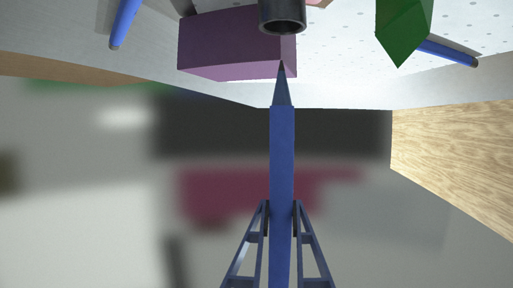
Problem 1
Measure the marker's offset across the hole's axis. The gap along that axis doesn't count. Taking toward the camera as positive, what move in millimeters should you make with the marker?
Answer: 14.4 mm

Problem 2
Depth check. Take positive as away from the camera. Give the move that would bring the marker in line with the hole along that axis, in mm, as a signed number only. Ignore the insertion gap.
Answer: -14.4

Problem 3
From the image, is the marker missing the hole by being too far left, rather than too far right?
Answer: Yes

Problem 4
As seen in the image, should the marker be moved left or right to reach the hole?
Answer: Right

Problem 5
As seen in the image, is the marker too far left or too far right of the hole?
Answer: Too far left
